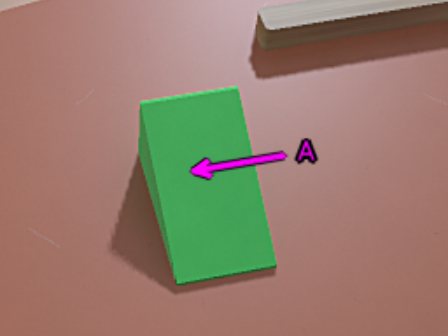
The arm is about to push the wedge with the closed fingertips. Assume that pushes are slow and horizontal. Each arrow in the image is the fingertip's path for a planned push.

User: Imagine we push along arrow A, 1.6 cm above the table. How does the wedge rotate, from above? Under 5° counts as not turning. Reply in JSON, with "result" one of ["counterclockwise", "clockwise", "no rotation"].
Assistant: {"result": "no rotation"}
